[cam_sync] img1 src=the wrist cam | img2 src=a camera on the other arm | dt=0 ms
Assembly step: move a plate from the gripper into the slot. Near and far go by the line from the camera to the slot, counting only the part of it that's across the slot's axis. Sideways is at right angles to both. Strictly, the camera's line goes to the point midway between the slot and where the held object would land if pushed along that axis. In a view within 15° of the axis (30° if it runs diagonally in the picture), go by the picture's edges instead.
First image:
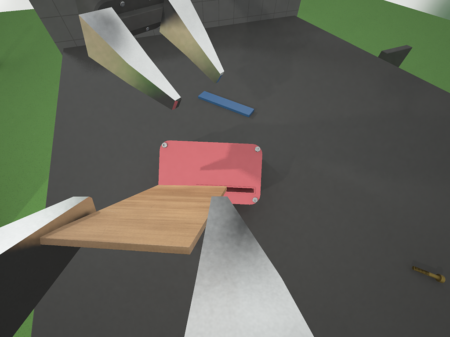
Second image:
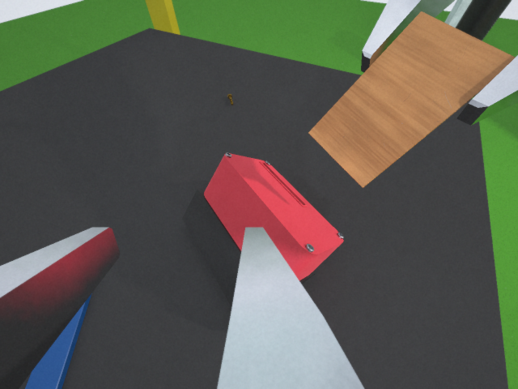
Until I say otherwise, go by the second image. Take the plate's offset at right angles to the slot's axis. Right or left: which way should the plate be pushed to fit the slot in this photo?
It should be pushed to the left.
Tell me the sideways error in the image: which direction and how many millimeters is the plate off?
Right, 22.5 mm
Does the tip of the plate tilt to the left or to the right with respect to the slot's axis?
Left
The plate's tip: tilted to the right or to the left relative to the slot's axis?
Left
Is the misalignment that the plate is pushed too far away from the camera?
No
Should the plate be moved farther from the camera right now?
Yes
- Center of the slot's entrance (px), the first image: (225, 189)
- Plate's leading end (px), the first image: (191, 187)
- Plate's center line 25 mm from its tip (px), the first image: (181, 194)
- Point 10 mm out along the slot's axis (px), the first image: (225, 190)
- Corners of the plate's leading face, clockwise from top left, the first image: (158, 184), (226, 186), (226, 189), (158, 188)
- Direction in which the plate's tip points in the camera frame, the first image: [0.14, -0.11, 0.98]
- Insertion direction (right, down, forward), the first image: [0.02, -0.02, 1.00]
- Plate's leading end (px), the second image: (333, 158)
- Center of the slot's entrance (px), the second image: (282, 182)
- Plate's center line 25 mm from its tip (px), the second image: (360, 132)
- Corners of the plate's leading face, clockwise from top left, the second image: (308, 132), (309, 133), (362, 187), (362, 187)
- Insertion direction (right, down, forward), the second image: [-0.51, 0.75, 0.42]
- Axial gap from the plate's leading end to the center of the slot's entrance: 4.56 cm
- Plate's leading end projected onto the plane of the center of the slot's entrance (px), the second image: (298, 202)
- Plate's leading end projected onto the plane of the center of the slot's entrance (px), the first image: (199, 181)
